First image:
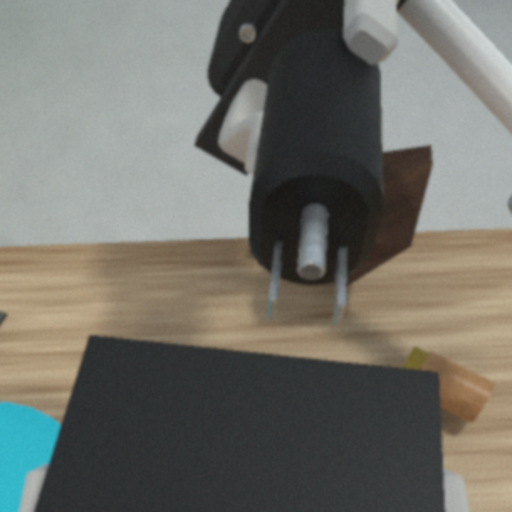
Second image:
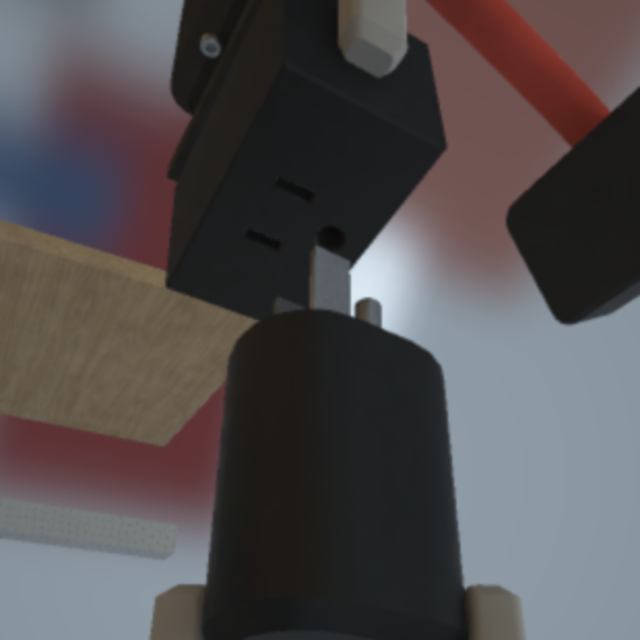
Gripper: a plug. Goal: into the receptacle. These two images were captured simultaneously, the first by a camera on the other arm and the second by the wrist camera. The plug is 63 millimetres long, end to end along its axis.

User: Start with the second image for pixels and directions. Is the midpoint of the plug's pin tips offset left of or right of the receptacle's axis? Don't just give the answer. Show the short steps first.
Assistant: Tip at (337, 292), receptacle at (302, 227)
Gap along the axis ≈ 20.5 mm
Pushed straight in, it lands at (332, 209)
Its miss has a component of 30.7 px right
Scale that way ≈ 5.48 px/mm
Offset = 30.7 / 5.48 = 5.6 mm
Answer: right
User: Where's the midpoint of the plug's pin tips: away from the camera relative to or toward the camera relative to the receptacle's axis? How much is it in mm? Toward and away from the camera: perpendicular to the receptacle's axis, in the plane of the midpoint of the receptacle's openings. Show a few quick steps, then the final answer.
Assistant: The second image: tip at (337, 292), receptacle at (302, 227)
The first image: tip at (307, 294), receptacle at (261, 396)
Let g be the gap along the axis, d the offset away from the second image's camera, and s the offset to the right in the second image
s ≈ 5.6 mm
In the second image it looks 10.4 mm out along the axis: 0.65 g + 0.76 d - 0.02 s = 10.4
In the first image it looks 6.0 mm across the axis (right is positive): -0.87 d + 0.49 s = 6.0
Solving: g = 20.5 mm, d = -3.7 mm
Answer: toward, 3.7 mm
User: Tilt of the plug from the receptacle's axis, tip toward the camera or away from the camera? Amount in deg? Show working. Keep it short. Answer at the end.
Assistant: If it were straight, the plug would be seen about 45° from end-on
It's seen about 45° from end-on
Its back end leans 45 - 45 = 0°
Answer: 0°
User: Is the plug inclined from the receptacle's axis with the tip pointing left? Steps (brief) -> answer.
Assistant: Tip at (337, 292)
50 mm back along its center line: (337, 568)
If it were straight, that would be at (354, 570)
The difference has a component of 17.0 px left
At about 7.59 px/mm, that's 17.0 / 7.59 = 2.2 mm
Its back end leans asin(2.2 / 50) = 3° that way, so its tip points right
Answer: no
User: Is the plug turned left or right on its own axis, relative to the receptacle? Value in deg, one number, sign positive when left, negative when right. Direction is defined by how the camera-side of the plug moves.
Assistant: 0
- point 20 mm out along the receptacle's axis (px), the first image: (273, 303)
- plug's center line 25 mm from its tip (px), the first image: (314, 202)
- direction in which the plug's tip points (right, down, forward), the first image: [-0.12, 0.83, -0.55]
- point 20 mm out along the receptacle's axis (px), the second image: (305, 307)
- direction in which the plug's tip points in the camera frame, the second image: [0.01, -0.85, 0.52]
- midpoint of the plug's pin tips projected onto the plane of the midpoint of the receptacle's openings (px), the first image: (299, 391)
